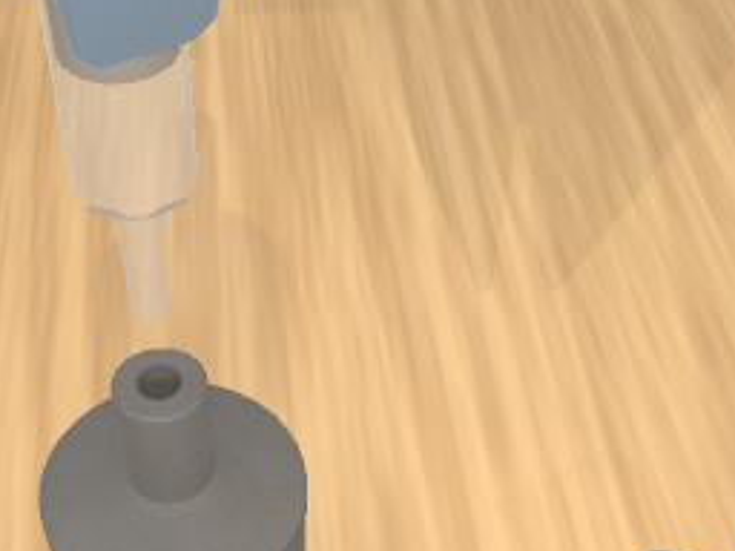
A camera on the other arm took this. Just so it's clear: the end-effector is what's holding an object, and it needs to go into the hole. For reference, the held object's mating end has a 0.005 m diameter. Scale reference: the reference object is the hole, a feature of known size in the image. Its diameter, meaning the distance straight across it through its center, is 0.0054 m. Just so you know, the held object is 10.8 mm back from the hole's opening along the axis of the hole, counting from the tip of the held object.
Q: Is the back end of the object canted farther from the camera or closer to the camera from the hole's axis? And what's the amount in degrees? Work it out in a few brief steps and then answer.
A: Tip at (150, 308)
30 mm back along its center line: (122, 81)
If it were straight, that would be at (118, 73)
The difference has a component of 8.2 px closer to the camera
At about 6.7 px/mm, that's 8.2 / 6.7 = 1.2 mm
Its back end leans asin(1.2 / 30) = 2° that way, so its tip points farther from the camera
Answer: closer, 2°

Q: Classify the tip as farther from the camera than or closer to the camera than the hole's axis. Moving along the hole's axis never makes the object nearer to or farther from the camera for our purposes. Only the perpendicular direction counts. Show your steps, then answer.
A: Tip at (150, 308), hole at (158, 382)
Gap along the axis ≈ 10.8 mm
Pushed straight in, it lands at (159, 372)
Its miss has a component of 9.8 px farther from the camera
Scale that way ≈ 6.45 px/mm
Offset = 9.8 / 6.45 = 1.5 mm
Answer: farther
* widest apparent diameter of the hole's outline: 46 px
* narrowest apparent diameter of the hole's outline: 35 px
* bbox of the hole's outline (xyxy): [135, 364, 181, 400]
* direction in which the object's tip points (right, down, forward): [0.00, 0.58, 0.81]
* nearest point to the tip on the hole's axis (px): (150, 318)
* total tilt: 2°
